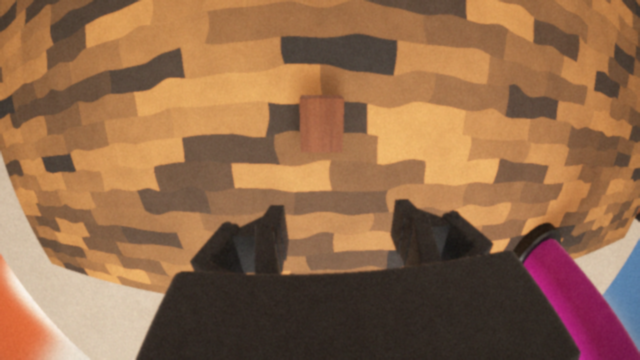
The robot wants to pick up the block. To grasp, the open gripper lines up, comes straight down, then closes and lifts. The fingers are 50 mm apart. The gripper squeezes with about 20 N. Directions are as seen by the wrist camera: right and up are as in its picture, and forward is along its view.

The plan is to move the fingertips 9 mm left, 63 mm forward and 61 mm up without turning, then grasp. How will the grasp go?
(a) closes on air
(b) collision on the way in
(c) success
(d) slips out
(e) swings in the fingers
c

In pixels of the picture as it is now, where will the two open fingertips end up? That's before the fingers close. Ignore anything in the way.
[286, 122] and [355, 119]

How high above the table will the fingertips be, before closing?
7 mm

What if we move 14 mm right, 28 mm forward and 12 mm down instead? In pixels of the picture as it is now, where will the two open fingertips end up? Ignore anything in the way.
[316, 236] and [400, 231]

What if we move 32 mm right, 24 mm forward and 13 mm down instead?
[349, 238] and [431, 231]
